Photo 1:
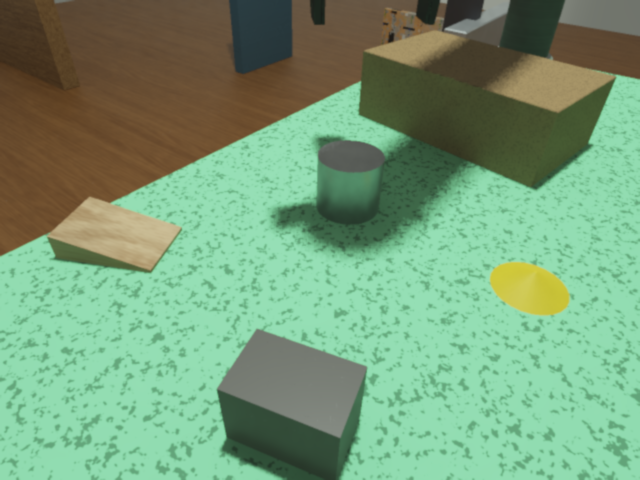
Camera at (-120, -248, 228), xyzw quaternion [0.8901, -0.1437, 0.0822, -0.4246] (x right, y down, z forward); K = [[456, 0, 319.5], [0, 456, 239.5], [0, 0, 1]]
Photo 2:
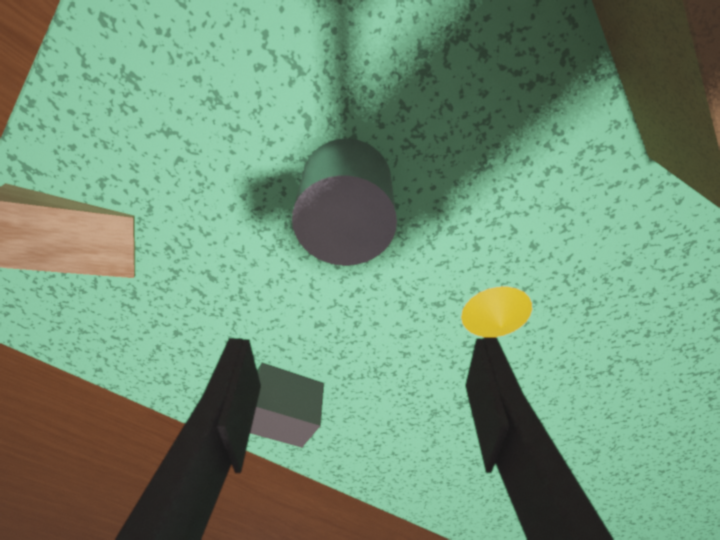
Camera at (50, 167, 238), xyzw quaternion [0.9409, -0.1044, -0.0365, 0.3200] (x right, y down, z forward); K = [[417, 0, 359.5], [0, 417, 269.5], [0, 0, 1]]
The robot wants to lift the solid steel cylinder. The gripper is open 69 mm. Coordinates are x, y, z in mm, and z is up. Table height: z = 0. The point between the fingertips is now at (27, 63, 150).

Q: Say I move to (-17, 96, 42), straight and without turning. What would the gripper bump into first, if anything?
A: The solid steel cylinder
